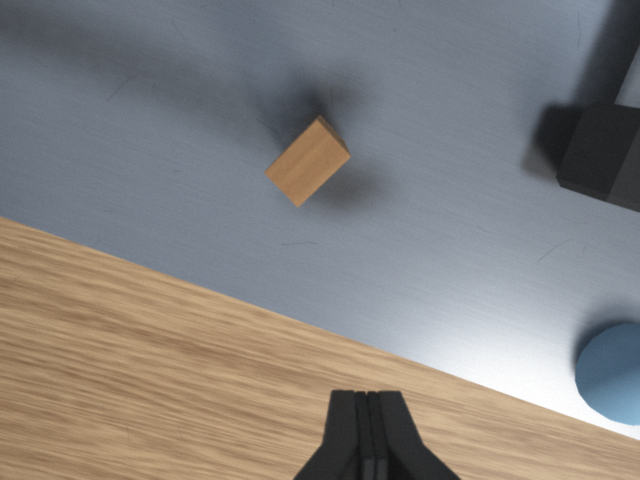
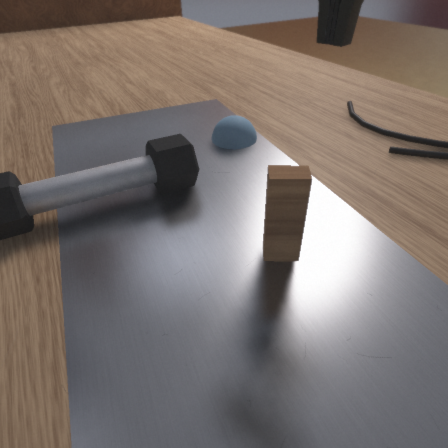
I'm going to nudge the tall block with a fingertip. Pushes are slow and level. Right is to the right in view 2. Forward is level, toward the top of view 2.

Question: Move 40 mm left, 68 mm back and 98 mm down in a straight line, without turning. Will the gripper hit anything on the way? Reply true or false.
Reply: true
